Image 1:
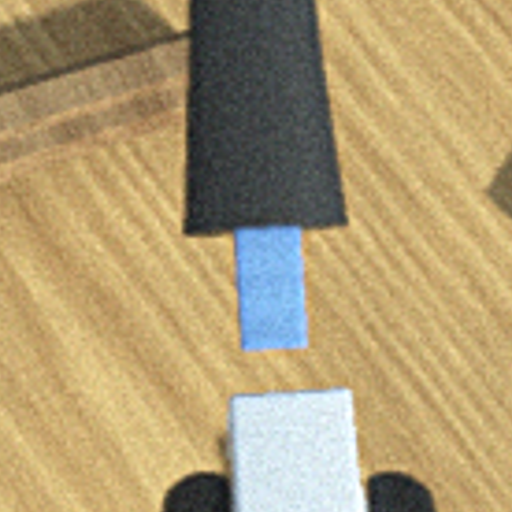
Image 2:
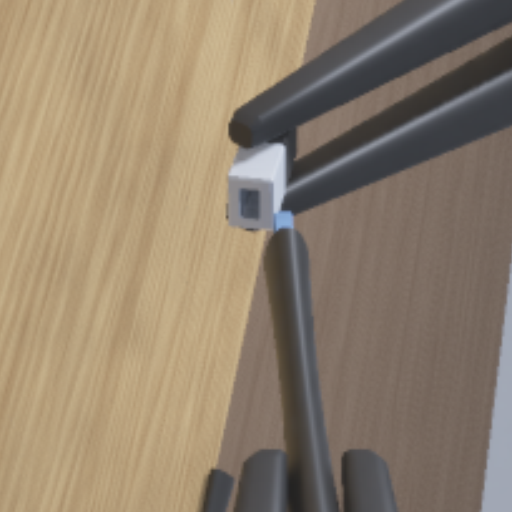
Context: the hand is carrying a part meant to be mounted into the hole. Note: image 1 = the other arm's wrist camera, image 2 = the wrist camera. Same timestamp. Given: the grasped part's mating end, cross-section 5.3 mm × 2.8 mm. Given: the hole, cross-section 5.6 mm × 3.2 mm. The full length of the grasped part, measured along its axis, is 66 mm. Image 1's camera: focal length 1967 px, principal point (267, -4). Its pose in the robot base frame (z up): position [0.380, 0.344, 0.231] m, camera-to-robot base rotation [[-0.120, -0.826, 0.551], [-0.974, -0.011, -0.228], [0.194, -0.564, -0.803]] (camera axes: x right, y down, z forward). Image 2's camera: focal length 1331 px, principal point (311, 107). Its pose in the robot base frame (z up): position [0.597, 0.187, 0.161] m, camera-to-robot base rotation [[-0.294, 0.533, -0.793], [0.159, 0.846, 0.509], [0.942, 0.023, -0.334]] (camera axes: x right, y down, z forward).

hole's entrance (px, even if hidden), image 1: (287, 401)
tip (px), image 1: (273, 348)
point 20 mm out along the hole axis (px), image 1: (269, 174)
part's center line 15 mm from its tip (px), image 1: (261, 163)
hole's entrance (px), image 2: (249, 204)
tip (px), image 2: (282, 225)
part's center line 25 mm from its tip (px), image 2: (294, 332)
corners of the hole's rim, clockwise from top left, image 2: (239, 189), (259, 191), (259, 220), (240, 218)
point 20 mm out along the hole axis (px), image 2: (222, 284)
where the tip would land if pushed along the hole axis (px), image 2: (285, 214)
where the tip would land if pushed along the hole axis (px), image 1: (276, 384)
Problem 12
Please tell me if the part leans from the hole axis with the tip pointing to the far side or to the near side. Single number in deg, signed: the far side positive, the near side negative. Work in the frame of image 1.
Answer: 14
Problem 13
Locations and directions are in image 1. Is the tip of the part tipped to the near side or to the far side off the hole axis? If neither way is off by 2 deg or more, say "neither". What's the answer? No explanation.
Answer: far side
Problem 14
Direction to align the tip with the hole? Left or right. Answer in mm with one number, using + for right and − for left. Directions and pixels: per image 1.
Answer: 0.8
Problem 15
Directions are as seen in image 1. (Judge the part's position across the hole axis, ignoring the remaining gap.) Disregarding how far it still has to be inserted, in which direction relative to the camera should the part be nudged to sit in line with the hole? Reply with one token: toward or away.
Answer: away
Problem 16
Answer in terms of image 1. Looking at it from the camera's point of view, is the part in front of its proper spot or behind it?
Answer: front
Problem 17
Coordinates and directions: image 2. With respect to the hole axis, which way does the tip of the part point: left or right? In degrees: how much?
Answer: 14 deg left
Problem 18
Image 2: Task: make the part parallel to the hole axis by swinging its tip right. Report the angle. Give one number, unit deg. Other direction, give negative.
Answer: 14
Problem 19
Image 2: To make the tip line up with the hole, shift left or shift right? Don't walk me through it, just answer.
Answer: left
